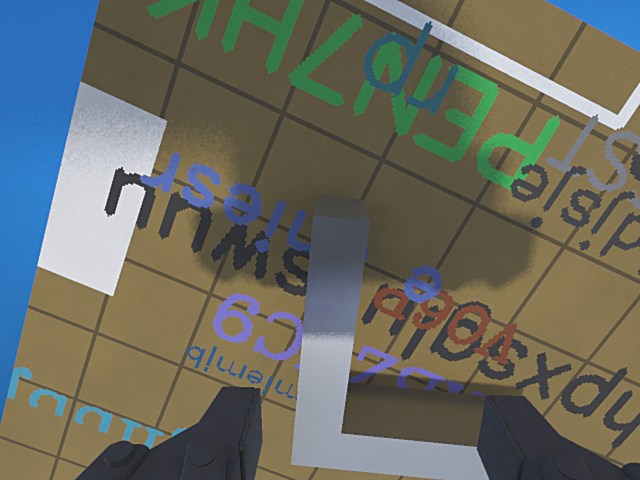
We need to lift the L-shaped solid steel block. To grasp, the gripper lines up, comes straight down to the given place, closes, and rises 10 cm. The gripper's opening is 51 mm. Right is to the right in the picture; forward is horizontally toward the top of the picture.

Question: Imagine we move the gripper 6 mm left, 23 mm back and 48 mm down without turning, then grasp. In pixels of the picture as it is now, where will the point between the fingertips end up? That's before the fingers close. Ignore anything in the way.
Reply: [339, 370]

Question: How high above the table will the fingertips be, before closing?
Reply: 9 mm

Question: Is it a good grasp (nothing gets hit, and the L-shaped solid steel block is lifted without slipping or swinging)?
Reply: Yes
